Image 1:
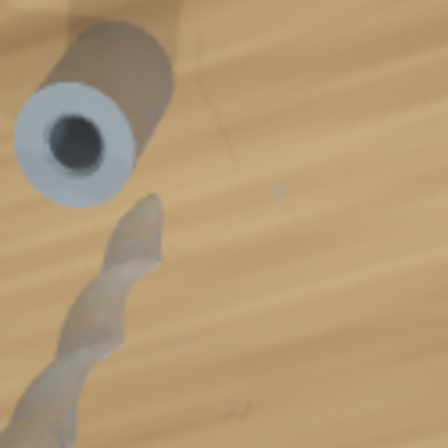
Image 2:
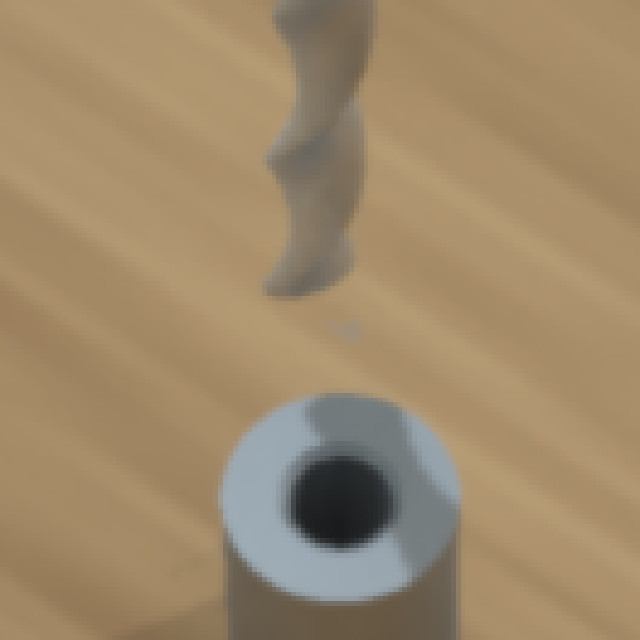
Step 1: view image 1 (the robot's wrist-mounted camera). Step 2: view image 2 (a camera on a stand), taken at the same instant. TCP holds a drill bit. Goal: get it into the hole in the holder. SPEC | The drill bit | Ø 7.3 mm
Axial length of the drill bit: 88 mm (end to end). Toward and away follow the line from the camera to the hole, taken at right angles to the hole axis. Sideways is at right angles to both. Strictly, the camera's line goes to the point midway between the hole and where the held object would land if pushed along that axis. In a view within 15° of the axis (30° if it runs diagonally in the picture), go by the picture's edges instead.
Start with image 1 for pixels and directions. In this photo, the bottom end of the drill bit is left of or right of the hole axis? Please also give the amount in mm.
13.9 mm right
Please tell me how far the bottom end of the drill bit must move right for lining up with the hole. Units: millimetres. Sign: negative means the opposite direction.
-13.9
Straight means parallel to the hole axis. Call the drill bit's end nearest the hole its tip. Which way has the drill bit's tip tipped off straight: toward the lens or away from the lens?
Toward the lens, by 2°.
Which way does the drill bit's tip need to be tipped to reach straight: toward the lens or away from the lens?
Away from the lens, by 2°.
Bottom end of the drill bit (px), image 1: (151, 219)
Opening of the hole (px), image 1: (73, 145)
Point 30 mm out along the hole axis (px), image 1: (5, 248)
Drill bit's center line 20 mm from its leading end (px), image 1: (109, 301)
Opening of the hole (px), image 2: (340, 496)
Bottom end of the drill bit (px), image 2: (309, 274)
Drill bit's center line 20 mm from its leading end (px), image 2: (317, 128)
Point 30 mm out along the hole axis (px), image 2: (337, 284)
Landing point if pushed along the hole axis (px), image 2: (310, 333)
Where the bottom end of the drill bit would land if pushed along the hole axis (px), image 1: (165, 191)
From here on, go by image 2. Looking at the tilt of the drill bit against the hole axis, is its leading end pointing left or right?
Left
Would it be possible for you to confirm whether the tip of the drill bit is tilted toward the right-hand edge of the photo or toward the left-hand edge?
It is tilted toward the left-hand edge.
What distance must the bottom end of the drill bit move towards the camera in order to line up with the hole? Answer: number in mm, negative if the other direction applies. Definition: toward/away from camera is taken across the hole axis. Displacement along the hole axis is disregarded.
13.9
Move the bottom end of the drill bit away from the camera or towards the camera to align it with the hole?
Towards
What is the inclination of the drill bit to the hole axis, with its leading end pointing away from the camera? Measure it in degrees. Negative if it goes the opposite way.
0
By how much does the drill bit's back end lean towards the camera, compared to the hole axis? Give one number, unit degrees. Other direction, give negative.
0
